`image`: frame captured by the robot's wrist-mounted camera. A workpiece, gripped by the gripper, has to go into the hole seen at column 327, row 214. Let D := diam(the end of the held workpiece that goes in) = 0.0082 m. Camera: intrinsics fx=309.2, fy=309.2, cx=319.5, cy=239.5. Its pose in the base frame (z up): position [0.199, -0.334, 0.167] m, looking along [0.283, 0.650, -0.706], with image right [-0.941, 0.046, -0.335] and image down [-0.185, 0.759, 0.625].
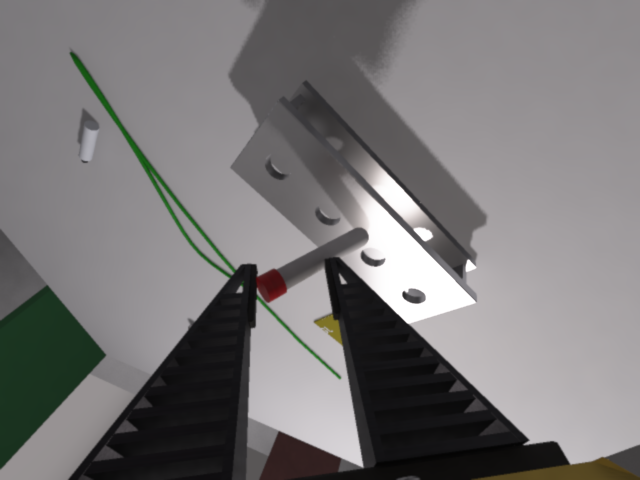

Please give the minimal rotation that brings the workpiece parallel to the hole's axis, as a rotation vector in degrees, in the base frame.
[-2, -32, 0]
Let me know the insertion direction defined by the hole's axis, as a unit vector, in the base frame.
[0.00, 0.00, -1.00]
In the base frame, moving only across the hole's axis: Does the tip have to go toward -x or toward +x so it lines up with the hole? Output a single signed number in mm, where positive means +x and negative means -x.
16.9
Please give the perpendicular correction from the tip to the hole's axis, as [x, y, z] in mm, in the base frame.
[16.9, -5.7, 0.0]
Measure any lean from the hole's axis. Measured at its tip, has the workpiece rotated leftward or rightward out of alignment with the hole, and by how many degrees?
Rightward, 31°
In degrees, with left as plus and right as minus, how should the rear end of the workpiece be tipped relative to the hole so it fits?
-31°
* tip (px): (366, 233)
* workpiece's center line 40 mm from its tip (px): (285, 277)
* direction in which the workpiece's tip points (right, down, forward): [0.78, -0.40, 0.47]
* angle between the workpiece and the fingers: 59°
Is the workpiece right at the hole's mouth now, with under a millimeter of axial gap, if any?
yes
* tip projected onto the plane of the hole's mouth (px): (366, 232)
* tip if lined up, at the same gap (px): (327, 215)
